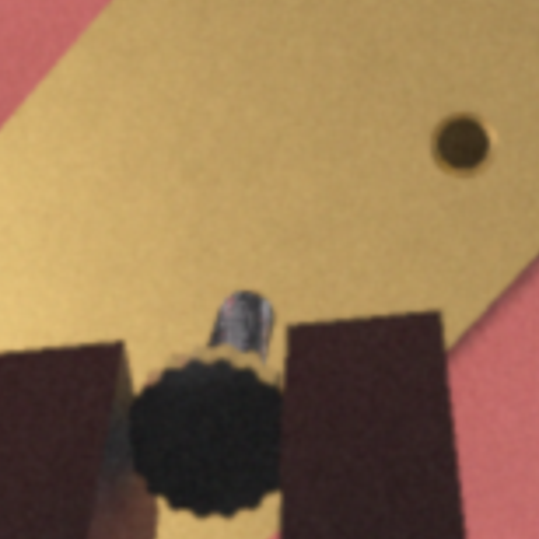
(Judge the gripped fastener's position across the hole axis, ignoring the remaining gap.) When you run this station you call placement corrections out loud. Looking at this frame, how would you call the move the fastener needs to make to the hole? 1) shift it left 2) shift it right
2
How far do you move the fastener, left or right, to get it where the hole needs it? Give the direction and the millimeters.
24.5 mm right
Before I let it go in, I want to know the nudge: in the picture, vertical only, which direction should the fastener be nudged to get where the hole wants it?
Up
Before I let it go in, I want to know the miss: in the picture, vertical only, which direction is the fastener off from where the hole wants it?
Down
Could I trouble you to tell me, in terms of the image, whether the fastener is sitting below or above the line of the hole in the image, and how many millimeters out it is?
Below, 11.4 mm
